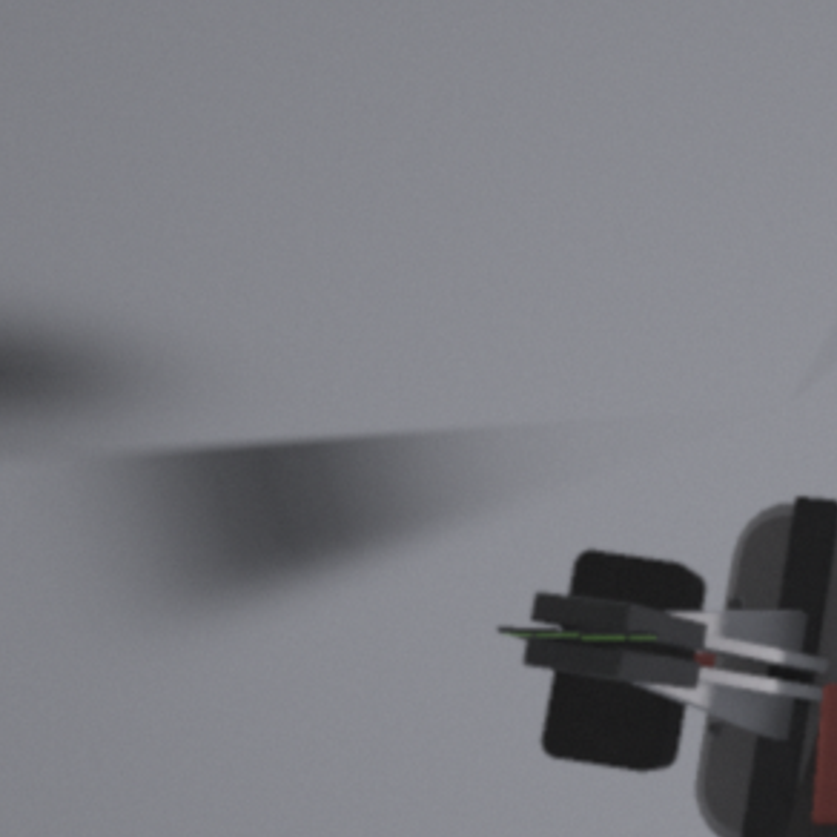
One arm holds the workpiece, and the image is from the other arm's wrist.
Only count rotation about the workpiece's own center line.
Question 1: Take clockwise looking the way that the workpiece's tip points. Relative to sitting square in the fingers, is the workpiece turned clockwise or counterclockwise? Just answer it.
Clockwise
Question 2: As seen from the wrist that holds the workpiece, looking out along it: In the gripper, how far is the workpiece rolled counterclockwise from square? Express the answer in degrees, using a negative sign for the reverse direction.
-7.4
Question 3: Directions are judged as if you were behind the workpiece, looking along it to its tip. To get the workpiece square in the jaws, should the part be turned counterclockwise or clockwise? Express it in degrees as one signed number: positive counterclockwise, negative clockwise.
7.4
